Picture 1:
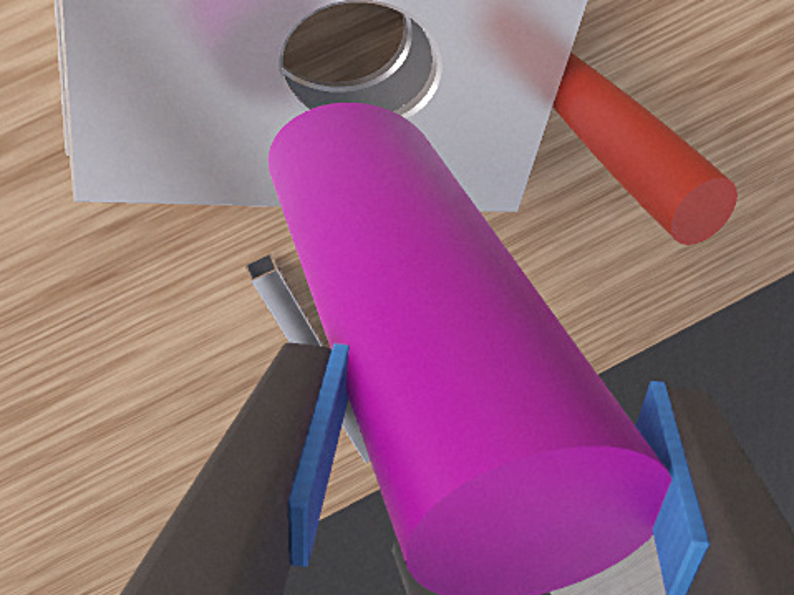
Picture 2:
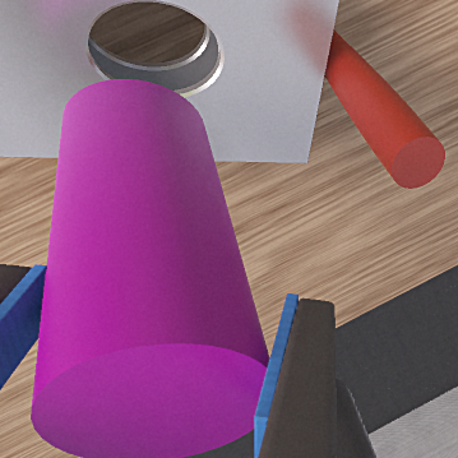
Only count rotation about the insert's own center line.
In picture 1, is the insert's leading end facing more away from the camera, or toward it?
away
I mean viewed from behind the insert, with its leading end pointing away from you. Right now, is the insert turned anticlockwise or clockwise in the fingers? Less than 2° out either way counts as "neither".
clockwise
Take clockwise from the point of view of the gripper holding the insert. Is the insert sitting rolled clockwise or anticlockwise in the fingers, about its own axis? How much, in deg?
clockwise, 7.1°
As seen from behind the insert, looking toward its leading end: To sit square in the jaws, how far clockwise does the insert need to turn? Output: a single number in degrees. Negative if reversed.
-7.1
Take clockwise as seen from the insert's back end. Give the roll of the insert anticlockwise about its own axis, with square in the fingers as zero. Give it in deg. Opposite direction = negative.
-7.1
